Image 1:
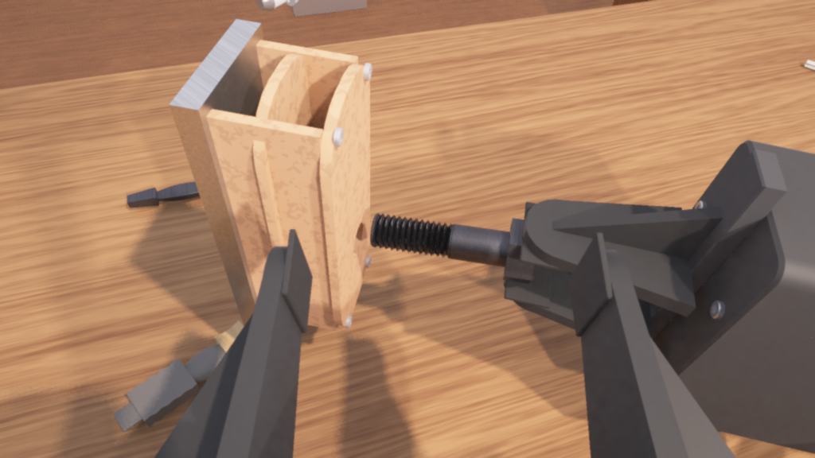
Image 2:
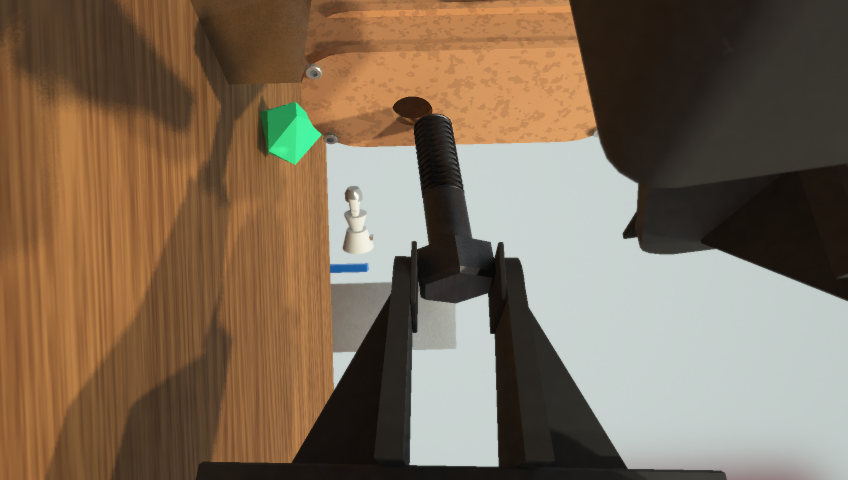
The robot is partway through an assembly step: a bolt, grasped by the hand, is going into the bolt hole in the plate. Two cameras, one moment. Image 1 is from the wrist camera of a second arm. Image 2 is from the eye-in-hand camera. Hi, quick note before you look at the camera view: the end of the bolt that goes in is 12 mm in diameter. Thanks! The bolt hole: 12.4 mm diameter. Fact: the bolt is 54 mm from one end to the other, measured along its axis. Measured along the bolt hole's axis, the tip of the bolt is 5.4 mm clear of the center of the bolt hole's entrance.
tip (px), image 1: (374, 229)
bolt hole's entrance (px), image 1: (358, 239)
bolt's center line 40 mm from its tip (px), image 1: (493, 247)
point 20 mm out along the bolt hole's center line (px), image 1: (415, 251)
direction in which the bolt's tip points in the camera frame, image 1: [-0.98, -0.14, 0.16]
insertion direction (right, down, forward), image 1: [-0.98, -0.19, 0.09]
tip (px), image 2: (432, 126)
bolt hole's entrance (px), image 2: (412, 111)
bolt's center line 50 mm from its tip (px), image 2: (455, 275)
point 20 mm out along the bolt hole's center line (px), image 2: (413, 163)
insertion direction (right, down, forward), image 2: [-0.03, -0.87, 0.49]
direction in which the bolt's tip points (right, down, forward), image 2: [-0.11, -0.87, 0.49]
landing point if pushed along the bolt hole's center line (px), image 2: (431, 112)
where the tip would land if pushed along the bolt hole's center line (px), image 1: (358, 226)

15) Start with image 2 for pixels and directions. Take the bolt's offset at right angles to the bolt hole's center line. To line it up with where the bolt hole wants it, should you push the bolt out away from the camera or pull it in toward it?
Pull in

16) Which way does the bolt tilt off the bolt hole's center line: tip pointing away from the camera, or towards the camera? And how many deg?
0°

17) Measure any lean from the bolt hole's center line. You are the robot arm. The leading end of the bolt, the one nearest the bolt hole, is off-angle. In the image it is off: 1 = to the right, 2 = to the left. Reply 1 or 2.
2

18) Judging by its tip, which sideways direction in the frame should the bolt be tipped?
Right

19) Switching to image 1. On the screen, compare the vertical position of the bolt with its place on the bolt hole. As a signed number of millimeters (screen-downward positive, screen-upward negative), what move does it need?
+4.4 mm

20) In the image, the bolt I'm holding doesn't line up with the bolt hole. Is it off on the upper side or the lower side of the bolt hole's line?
upper
